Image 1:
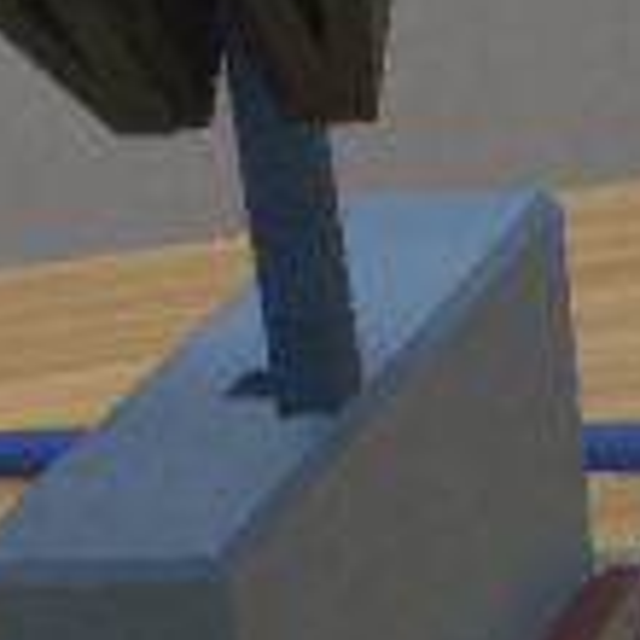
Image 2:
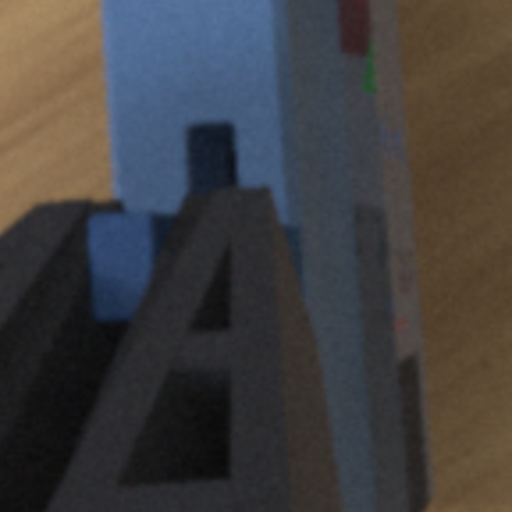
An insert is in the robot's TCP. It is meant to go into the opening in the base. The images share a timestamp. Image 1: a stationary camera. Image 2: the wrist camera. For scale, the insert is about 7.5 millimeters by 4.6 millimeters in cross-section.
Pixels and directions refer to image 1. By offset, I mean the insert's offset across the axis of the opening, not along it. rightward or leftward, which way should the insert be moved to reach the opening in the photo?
leftward
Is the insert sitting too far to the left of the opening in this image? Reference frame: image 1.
No
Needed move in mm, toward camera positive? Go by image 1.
-12.9 mm
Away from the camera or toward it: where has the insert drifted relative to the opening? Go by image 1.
Toward it
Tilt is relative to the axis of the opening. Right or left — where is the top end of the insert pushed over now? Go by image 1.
It is pushed over to the left.
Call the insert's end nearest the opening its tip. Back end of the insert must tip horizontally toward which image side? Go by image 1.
Right
